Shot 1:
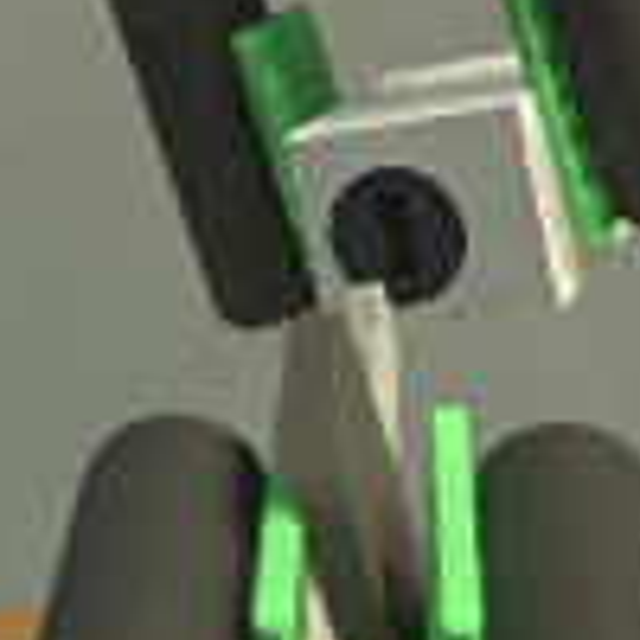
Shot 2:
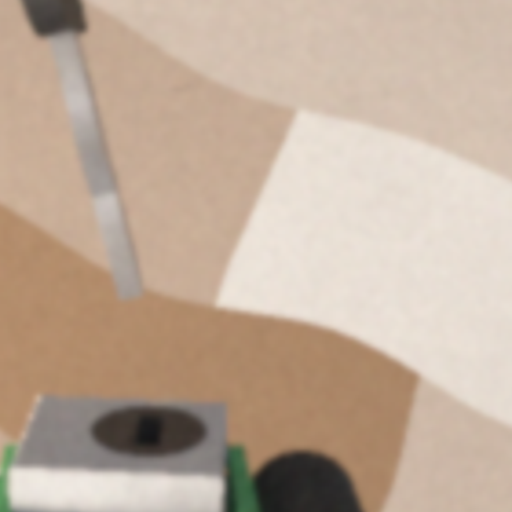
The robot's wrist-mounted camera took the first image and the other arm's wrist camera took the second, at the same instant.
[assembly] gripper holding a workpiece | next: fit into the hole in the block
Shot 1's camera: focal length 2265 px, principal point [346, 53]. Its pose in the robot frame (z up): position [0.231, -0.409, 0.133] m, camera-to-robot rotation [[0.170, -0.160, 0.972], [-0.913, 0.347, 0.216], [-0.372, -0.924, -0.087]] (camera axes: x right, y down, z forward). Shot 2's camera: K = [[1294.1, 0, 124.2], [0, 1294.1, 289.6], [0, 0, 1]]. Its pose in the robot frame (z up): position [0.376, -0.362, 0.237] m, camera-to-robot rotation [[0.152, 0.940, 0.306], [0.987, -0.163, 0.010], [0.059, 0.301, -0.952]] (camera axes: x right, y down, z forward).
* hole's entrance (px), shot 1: [396, 236]
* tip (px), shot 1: [369, 296]
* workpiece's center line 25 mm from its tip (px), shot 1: [366, 418]
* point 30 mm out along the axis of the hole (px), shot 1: [290, 325]
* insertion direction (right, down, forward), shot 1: [0.32, -0.17, 0.93]
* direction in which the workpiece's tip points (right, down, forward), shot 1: [0.02, -0.28, 0.96]
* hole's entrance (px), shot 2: [148, 430]
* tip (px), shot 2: [132, 296]
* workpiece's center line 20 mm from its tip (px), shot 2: [87, 127]
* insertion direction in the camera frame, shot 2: [0.00, 0.94, 0.34]
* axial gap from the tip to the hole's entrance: 16.1 mm
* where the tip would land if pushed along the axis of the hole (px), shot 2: [132, 423]
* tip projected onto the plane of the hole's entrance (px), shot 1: [421, 250]

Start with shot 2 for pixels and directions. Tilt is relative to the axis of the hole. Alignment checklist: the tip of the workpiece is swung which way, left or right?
right

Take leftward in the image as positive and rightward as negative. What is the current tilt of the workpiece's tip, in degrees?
-15°

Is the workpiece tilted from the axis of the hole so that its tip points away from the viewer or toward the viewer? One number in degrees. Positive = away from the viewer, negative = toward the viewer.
-11

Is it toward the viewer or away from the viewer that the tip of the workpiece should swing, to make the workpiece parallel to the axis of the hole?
away

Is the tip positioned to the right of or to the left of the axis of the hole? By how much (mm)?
left, 2.0 mm

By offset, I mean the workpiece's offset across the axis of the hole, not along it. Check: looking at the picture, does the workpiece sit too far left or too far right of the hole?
Too far left

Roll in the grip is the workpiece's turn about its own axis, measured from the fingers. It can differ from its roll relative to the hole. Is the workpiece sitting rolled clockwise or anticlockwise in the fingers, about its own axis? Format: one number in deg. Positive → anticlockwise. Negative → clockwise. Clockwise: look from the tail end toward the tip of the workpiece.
18

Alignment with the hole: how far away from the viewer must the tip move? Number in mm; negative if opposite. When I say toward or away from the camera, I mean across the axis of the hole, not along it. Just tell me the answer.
-1.9

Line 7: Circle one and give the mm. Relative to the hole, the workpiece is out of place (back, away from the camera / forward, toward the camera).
Back, away from the camera, 1.9 mm

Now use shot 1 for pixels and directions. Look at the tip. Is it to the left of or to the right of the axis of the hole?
right

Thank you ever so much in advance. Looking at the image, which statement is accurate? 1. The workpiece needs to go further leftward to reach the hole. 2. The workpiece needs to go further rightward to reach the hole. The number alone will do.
1
